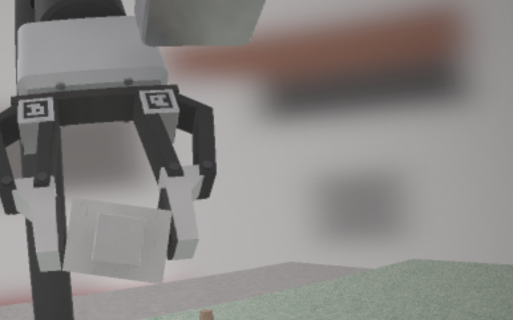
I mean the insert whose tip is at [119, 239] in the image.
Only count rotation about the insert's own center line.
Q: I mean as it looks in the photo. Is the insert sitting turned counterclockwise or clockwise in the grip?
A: Clockwise
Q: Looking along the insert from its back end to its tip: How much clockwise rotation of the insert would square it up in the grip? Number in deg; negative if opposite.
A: 13
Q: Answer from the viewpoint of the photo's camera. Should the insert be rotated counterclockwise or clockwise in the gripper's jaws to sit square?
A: Counterclockwise
